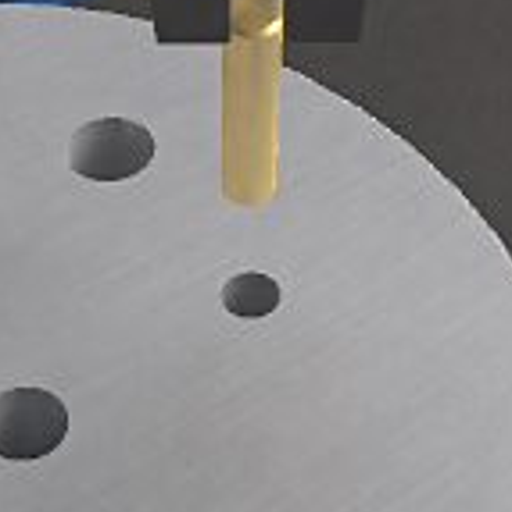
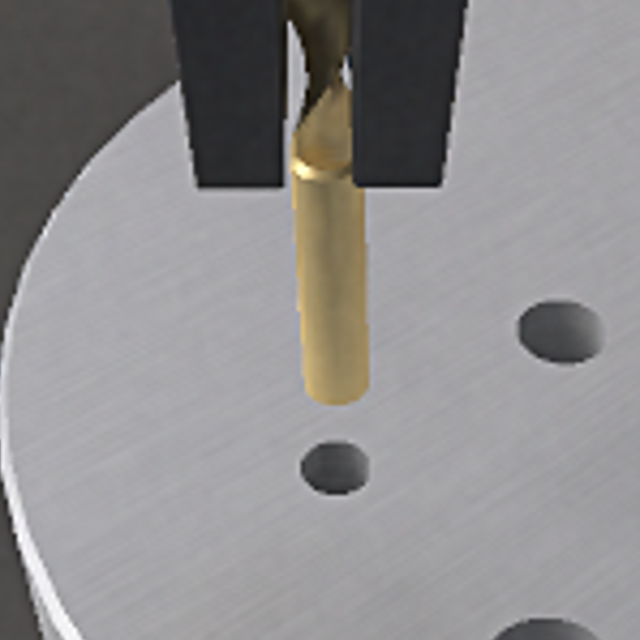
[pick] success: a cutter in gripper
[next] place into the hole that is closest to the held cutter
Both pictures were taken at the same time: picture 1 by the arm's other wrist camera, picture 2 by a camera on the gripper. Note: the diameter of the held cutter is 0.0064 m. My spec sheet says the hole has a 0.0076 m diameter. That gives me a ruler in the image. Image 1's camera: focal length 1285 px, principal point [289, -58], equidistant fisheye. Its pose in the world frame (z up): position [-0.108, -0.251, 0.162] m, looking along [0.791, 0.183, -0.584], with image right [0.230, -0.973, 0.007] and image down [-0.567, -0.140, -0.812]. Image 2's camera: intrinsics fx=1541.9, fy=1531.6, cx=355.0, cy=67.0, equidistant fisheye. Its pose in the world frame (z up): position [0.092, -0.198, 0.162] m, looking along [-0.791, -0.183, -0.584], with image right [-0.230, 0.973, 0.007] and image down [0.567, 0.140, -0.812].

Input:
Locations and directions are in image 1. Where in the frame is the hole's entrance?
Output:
[250, 295]
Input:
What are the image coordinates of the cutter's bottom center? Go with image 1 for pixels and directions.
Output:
[247, 189]
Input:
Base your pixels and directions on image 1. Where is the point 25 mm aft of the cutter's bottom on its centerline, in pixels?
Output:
[251, 37]
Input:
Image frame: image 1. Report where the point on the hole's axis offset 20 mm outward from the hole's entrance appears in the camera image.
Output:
[248, 188]
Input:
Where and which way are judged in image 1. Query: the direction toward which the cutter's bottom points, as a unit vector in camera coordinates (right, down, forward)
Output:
[-0.04, 0.78, 0.63]
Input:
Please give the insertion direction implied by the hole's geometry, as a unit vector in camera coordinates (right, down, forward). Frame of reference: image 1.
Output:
[-0.01, 0.81, 0.58]
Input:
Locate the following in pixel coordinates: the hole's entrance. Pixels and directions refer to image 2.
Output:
[336, 468]
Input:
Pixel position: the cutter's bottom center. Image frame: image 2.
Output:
[337, 387]
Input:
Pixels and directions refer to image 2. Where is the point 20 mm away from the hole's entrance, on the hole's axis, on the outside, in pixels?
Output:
[335, 339]
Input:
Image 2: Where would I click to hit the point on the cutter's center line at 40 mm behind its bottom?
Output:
[321, 38]
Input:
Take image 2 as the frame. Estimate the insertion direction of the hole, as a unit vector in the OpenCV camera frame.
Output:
[-0.01, 0.81, 0.58]
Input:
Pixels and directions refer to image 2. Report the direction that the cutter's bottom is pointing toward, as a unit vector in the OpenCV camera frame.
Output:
[0.02, 0.84, 0.54]
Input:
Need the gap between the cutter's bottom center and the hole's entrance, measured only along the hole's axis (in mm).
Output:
16.4 mm
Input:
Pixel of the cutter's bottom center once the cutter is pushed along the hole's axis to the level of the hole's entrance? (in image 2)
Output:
[337, 491]
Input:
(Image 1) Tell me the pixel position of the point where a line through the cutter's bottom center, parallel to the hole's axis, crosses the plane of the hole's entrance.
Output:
[249, 275]
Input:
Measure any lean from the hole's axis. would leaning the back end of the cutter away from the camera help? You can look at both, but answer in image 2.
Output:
no
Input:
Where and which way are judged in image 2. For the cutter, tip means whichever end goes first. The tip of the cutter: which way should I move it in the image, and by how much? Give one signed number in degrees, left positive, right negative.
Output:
2°
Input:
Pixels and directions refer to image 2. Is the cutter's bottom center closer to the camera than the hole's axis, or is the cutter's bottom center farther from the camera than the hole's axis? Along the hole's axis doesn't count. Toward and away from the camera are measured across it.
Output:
Closer
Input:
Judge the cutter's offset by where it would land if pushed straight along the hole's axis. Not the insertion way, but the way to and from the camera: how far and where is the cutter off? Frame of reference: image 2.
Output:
3.2 mm too close to the camera
